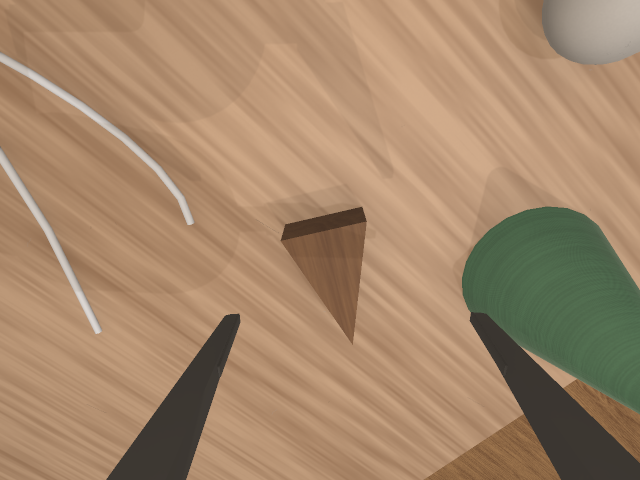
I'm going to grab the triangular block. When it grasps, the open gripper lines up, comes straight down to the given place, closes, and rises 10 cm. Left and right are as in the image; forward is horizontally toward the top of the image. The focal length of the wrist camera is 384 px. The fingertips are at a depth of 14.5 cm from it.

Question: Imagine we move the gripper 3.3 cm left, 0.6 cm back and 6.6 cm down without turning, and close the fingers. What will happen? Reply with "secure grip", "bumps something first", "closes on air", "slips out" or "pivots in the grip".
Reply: secure grip
